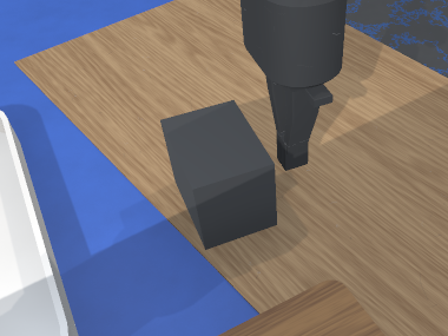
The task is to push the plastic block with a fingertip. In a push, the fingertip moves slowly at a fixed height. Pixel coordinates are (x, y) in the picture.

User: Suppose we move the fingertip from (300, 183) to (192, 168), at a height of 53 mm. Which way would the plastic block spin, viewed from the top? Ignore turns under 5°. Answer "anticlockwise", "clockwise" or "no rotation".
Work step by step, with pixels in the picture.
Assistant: In the picture, it goes mostly left.
The center of mass is at (219, 173). Projected to the push's height, it's at (216, 148).
The push's line passes below the center of mass.
Pushing left, below the center of mass, turns it clockwise.
Answer: clockwise
